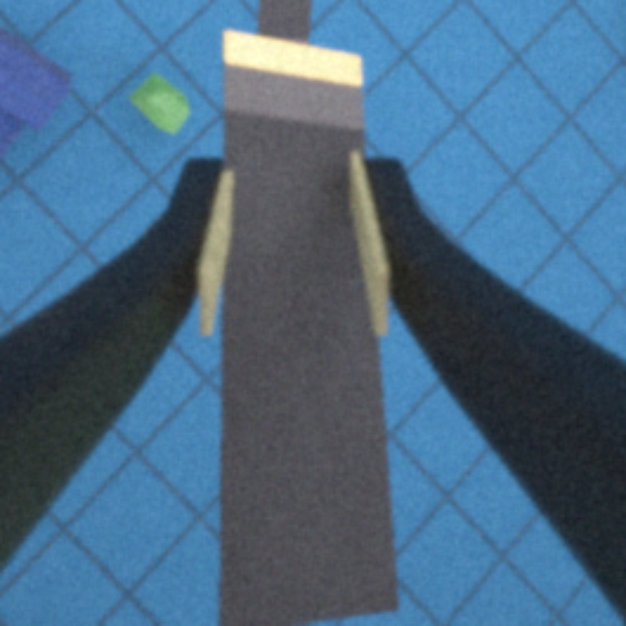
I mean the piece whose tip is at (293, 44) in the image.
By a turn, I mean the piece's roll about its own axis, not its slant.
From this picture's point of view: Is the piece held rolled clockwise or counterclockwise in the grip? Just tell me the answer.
Clockwise
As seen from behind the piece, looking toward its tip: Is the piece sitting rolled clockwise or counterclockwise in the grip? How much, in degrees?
Clockwise, 30°
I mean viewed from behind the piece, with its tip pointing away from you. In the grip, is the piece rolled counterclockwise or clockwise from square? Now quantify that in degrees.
Clockwise, 30°
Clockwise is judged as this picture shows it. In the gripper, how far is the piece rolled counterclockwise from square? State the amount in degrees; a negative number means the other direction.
-30
